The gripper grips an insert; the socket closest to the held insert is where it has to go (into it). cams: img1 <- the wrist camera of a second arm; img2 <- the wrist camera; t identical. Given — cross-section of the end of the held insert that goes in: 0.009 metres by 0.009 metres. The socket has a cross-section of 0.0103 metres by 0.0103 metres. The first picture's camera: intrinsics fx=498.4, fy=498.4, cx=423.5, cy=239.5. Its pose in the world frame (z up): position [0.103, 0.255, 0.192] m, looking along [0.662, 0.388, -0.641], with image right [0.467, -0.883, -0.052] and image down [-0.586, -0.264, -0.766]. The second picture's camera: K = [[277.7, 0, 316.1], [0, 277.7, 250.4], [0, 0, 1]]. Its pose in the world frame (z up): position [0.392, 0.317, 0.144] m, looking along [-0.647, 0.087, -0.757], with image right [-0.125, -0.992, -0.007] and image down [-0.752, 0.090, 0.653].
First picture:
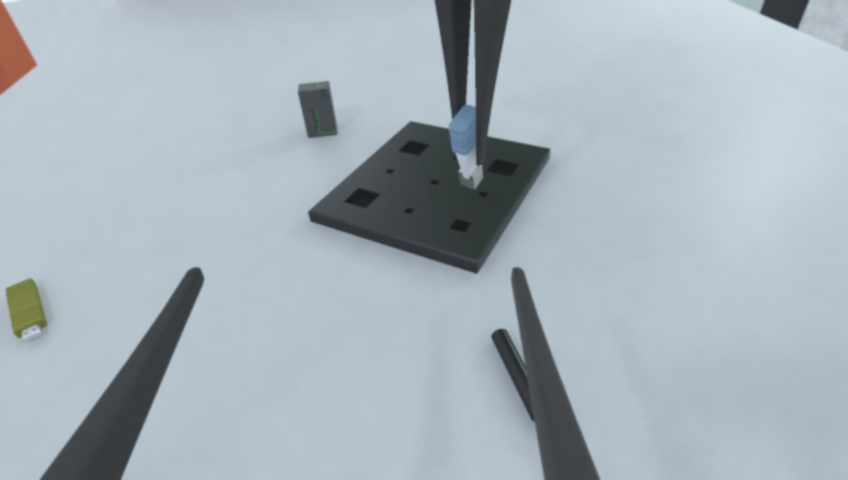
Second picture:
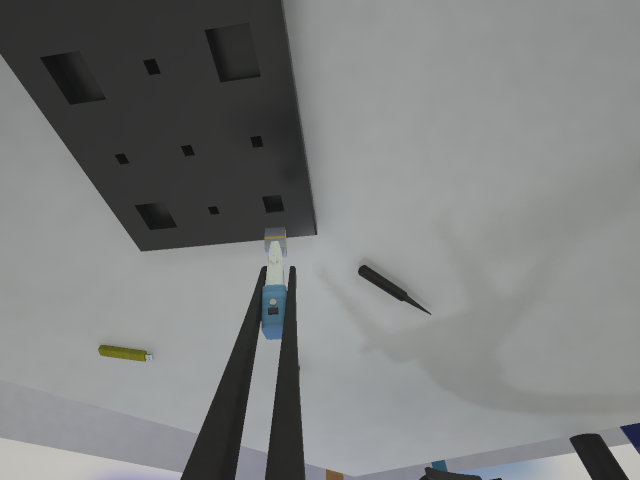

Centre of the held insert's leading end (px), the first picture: [471, 181]
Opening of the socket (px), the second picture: [273, 204]
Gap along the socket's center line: 30.7 mm
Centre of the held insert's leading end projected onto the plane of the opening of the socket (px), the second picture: [282, 199]
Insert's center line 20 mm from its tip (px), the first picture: [468, 156]
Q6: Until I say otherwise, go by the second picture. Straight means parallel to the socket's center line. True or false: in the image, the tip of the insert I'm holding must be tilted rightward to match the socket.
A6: True
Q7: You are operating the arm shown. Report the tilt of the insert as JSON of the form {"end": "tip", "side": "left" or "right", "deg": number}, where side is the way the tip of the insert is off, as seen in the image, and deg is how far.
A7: {"end": "tip", "side": "left", "deg": 9}
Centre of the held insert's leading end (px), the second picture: [276, 232]
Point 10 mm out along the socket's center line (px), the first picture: [460, 211]
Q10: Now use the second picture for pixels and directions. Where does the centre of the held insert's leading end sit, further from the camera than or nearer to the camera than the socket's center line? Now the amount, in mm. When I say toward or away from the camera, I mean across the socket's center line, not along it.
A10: 4.5 mm nearer
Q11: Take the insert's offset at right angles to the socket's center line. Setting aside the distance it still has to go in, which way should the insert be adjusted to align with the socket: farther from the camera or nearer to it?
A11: Farther
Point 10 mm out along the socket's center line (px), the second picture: [270, 214]
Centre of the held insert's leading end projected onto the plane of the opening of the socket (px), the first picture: [471, 225]
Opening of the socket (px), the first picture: [460, 225]
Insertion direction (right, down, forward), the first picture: [0.05, 0.77, 0.64]
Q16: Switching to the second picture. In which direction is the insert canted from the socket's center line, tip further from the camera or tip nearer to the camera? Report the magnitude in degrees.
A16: 15° nearer
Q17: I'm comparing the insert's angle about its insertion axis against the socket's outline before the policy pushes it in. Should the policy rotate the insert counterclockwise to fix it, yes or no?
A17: Yes.
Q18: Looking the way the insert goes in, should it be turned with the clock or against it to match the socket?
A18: Against it
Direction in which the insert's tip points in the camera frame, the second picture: [-0.08, -0.85, 0.53]
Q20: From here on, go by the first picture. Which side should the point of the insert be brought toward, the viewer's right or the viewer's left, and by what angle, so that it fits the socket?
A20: The viewer's left, 5°
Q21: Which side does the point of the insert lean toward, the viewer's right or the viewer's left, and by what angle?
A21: The viewer's right, 5°
